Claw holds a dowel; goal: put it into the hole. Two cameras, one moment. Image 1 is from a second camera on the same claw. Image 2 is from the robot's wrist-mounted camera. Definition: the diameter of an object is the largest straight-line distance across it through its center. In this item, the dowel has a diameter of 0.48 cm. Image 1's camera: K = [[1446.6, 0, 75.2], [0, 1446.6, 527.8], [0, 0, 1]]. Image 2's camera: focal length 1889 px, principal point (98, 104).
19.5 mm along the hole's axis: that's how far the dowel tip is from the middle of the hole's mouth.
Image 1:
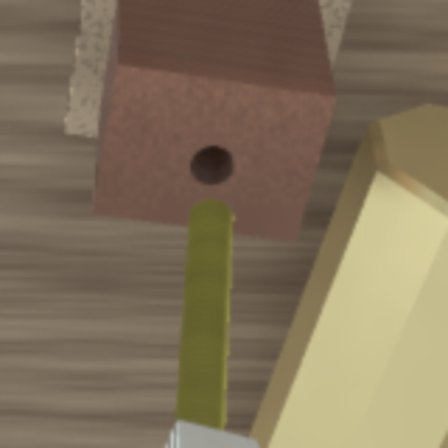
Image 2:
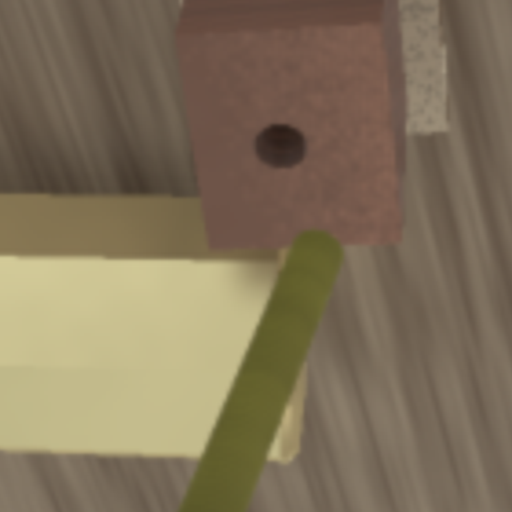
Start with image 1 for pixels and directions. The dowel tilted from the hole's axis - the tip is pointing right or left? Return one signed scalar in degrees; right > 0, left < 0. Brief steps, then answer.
Tip at (211, 212)
20 mm back along its center line: (203, 345)
If it were straight, that would be at (216, 319)
The difference has a component of 13.6 px left
At about 9.98 px/mm, that's 13.6 / 9.98 = 1.4 mm
Its tail end leans asin(1.4 / 20) = 4° that way, so its tip points right
Answer: 4
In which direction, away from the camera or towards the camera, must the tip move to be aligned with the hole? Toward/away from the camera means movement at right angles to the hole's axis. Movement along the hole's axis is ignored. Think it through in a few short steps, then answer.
Image 1: tip at (211, 212), hole at (212, 165)
Image 2: tip at (319, 248), hole at (280, 146)
Let g be the gap along the axis, d the offset away from image 1's camera, and s the offset to the right in image 1
s ≈ -0.4 mm
In image 1 it looks 5.0 mm out along the axis: 0.5 g + 0.87 d = 5.0
In image 2 it looks 4.6 mm across the axis (right is positive): -0.9 d + 0.44 s = 4.6
Solving: g = 19.2 mm, d = -5.3 mm
Answer: away
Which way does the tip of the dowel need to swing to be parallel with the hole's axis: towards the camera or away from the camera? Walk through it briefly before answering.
Tip at (211, 212)
20 mm back along its center line: (203, 345)
If it were straight, that would be at (216, 319)
The difference has a component of 26.3 px away from the camera
At about 8.1 px/mm, that's 26.3 / 8.1 = 3.2 mm
Its tail end leans asin(3.2 / 20) = 9° that way, so its tip points towards the camera
Answer: away
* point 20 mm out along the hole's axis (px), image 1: (216, 256)
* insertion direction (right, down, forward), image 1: [0.04, -0.69, 0.72]
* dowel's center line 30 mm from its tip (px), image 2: (229, 469)
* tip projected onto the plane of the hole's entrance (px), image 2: (330, 130)
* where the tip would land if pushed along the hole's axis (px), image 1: (207, 125)
